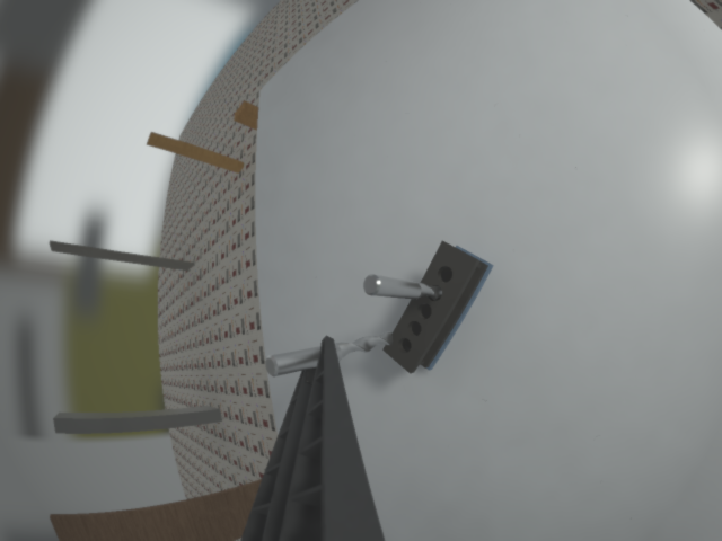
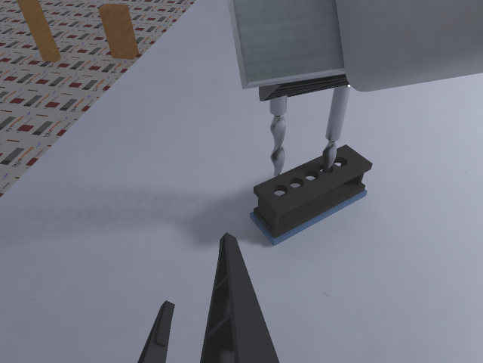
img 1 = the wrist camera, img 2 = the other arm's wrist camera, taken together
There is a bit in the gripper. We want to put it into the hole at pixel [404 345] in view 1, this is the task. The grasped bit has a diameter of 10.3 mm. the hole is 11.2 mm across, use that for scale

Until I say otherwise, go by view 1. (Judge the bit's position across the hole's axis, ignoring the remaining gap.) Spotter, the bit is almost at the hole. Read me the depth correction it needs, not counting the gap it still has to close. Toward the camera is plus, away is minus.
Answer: +4.1 mm
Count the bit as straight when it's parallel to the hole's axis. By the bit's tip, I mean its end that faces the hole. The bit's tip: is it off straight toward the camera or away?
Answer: Toward, by 2°.
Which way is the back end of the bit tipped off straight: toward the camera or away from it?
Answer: The back end is tipped away from the camera.
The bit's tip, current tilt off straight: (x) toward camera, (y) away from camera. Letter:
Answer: x
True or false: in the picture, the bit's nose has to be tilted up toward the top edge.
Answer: False
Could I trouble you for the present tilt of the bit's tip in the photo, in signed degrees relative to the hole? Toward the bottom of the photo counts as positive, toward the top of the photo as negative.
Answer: -5°
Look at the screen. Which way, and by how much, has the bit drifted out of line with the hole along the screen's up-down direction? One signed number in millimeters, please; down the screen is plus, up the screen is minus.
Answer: -6.8 mm
